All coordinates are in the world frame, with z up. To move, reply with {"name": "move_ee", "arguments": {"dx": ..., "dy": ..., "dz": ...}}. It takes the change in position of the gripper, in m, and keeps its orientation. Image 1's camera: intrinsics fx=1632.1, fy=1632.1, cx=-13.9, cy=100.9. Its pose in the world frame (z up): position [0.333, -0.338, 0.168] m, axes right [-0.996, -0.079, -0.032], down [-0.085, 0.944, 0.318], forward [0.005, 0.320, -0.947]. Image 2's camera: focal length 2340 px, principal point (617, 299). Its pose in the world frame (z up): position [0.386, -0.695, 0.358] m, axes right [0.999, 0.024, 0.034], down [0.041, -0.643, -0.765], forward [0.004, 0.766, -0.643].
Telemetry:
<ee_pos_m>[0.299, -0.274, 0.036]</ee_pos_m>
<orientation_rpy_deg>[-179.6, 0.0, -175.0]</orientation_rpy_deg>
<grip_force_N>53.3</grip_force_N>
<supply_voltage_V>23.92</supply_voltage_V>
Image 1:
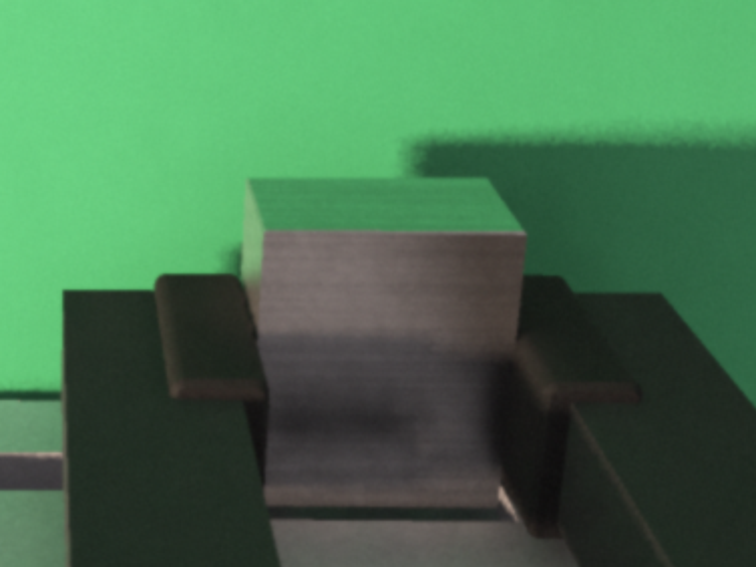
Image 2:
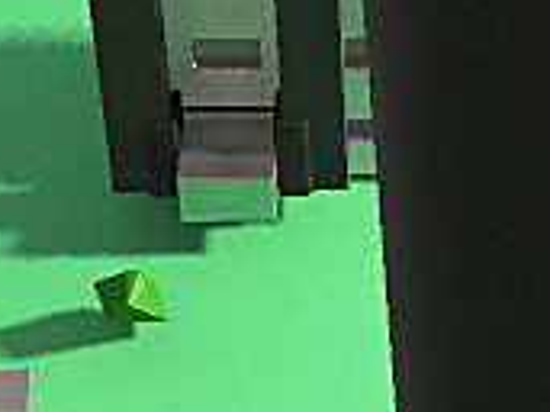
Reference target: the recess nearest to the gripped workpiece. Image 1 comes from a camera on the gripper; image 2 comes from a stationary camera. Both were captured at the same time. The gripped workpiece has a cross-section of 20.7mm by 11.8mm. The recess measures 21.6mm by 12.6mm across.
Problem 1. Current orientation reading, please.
[-179.6, 0.0, -175.0]
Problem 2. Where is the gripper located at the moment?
[0.299, -0.274, 0.036]
